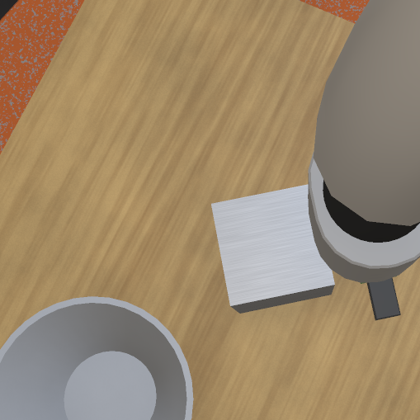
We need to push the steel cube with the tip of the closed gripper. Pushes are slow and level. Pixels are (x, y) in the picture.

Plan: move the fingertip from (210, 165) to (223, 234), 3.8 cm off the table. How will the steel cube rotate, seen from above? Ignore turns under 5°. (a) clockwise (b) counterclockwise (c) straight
b

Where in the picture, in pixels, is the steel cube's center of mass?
(274, 251)

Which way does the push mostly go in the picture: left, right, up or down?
down
